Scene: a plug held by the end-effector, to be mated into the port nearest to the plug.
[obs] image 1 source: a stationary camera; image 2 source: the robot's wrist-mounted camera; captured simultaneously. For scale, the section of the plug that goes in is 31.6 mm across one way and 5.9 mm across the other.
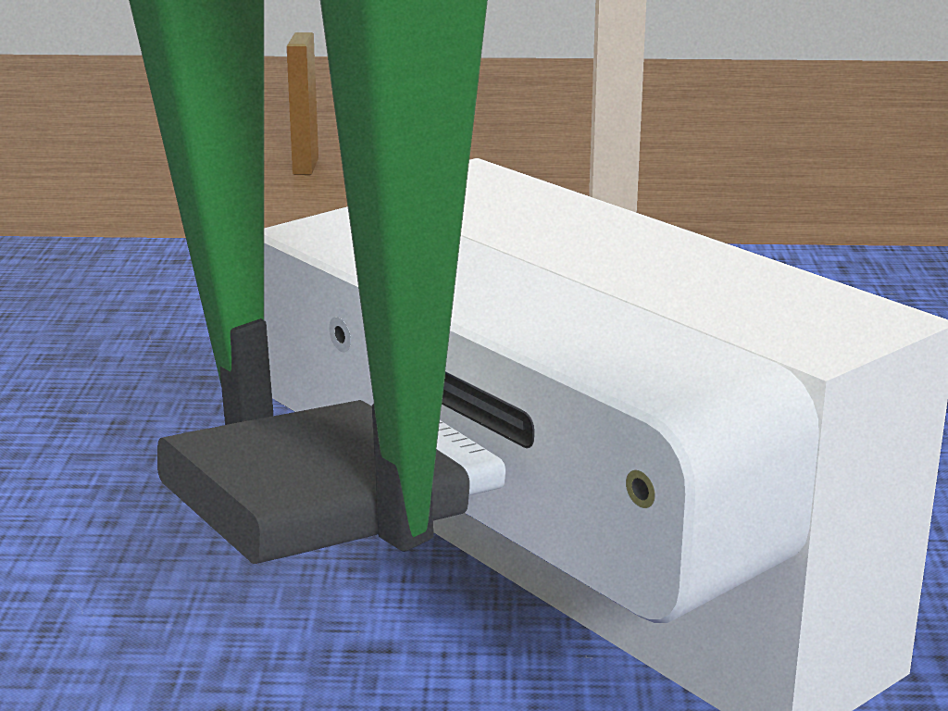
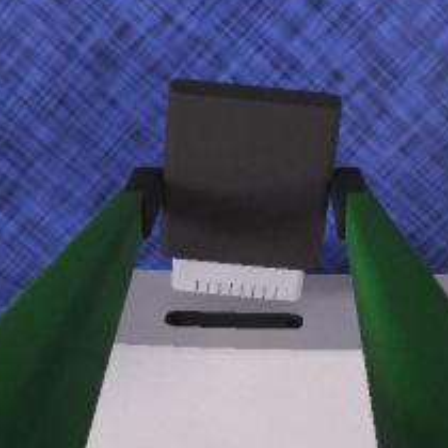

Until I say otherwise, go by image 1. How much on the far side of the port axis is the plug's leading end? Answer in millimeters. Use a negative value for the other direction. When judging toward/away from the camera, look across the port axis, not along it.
+4
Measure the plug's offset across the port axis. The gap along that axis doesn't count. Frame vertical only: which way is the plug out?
Toward the bottom
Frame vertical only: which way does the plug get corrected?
Toward the top
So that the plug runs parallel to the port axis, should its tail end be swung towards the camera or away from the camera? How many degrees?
1° towards
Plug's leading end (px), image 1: x=455, y=444
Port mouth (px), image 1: x=474, y=403
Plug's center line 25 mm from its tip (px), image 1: x=341, y=468
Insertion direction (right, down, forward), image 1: [0.76, -0.26, 0.59]
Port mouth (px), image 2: x=233, y=320
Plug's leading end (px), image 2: x=236, y=289
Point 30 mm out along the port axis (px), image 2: x=234, y=205
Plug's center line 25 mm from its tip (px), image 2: x=245, y=201
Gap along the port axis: 4 mm
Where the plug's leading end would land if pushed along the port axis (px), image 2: x=236, y=305
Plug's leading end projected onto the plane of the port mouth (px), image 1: x=473, y=437
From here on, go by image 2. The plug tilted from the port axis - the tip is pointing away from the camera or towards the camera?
Away
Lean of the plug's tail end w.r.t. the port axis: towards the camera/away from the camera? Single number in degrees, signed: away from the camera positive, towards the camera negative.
-6
